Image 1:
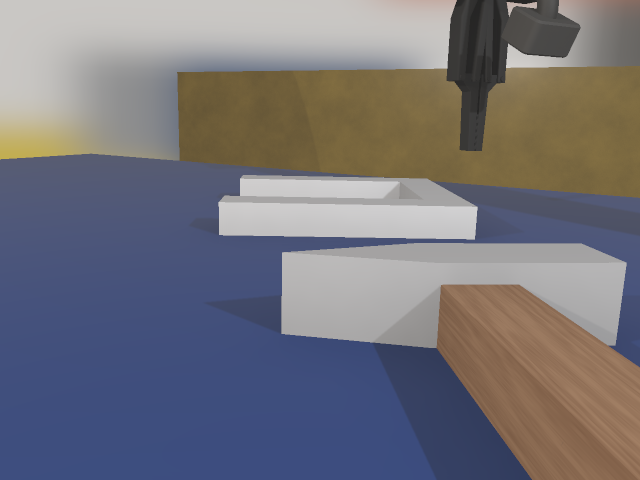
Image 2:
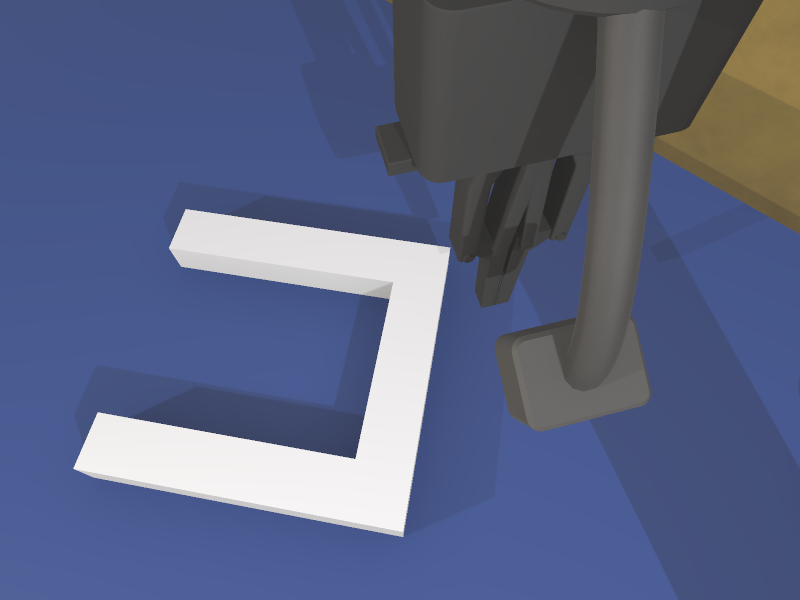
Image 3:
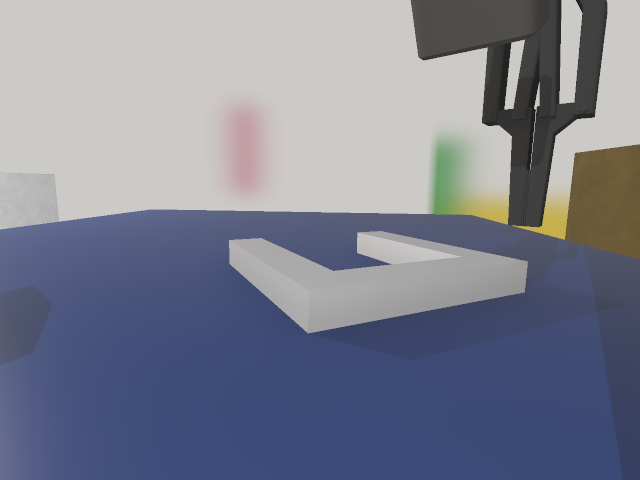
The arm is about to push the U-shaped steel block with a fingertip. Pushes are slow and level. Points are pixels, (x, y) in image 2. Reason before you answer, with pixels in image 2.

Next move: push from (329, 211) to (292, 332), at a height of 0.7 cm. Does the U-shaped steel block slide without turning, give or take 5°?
Center of mass: (310, 360)
Looking along the push, its line passes 1.6 cm right of the center of mass.
Pushing on the right turns it counterclockwise.
Answer: No.
